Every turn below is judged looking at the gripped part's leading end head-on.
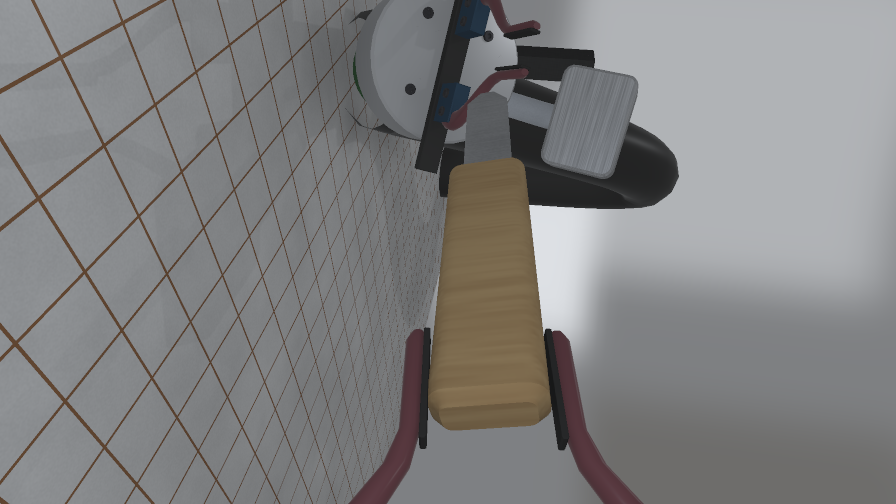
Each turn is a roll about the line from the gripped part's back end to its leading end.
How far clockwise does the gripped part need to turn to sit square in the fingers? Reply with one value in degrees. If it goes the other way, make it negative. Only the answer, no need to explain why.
-12

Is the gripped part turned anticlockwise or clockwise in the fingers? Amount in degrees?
clockwise, 12°
